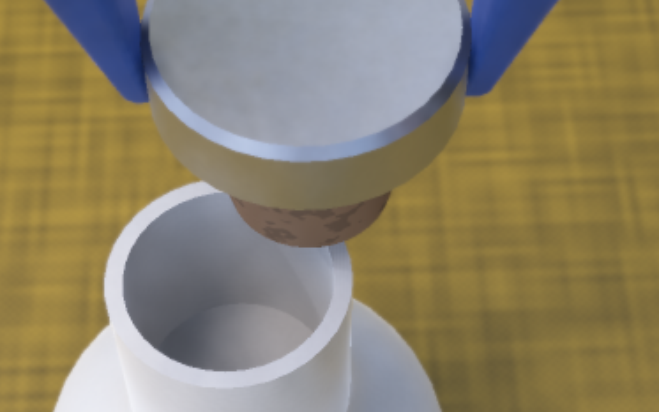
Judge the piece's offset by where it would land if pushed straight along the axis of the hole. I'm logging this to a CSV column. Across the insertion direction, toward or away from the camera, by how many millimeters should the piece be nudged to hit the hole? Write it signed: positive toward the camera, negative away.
9
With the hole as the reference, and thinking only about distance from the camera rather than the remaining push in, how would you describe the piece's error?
Further from the camera than the target
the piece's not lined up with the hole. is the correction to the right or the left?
to the left
